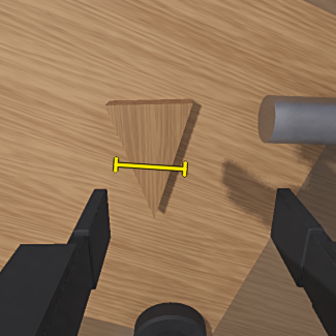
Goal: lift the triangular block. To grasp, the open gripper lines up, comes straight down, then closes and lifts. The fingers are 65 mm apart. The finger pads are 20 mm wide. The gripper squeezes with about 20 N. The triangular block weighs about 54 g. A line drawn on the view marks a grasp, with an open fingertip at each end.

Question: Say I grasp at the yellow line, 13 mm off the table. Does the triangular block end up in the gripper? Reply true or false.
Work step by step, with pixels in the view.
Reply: Open fingertips: [115, 164] and [184, 169]
Way in: clear.
The fingers overlap it by 8 mm from their tips.
Width at the pads: 41 mm
Once gripped, the pads press on it about 20° from head-on.
Weight: about 54 g
Center of mass: [151, 142], 23 mm horizontally from the middle of where it's gripped
The pads can hold that.
Answer: true
